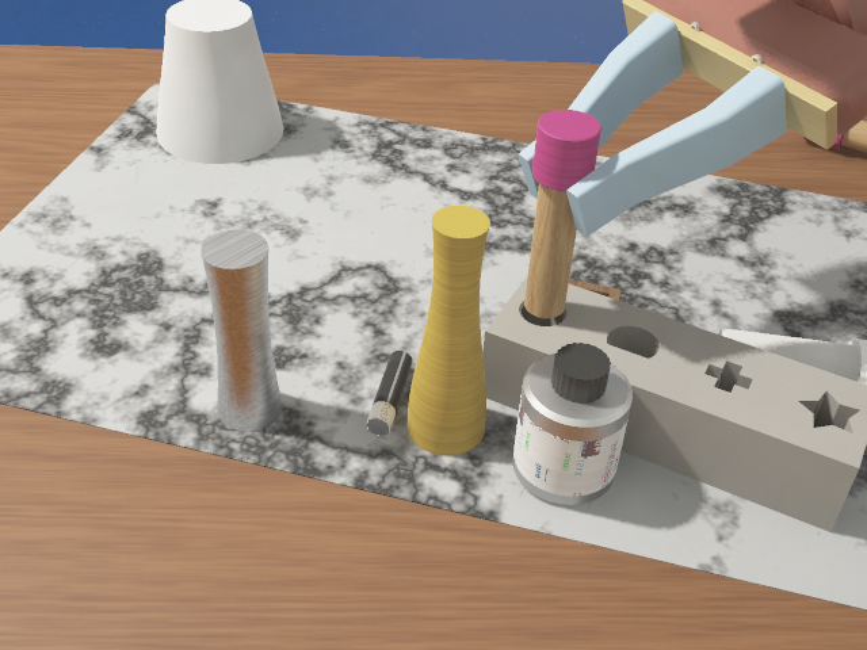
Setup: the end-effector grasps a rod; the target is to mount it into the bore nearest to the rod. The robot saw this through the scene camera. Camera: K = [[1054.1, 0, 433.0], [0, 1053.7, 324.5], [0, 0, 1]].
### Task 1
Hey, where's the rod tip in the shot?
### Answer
(544, 309)
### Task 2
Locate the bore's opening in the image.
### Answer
(542, 311)
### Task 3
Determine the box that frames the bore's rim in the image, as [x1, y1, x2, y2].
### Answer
[521, 297, 564, 324]
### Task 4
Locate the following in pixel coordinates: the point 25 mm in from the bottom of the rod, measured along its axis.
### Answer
(550, 262)
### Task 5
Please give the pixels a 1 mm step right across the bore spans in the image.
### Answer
2.3
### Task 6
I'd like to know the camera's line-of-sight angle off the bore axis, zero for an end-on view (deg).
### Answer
51°
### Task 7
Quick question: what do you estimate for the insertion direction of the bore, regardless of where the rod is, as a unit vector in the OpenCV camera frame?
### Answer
[-0.04, 0.77, 0.64]
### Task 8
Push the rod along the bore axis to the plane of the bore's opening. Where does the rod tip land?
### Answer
(543, 310)
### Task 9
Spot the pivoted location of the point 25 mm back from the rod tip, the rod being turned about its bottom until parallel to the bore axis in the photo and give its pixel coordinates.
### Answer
(550, 262)
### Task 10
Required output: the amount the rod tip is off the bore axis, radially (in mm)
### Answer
0.4 mm
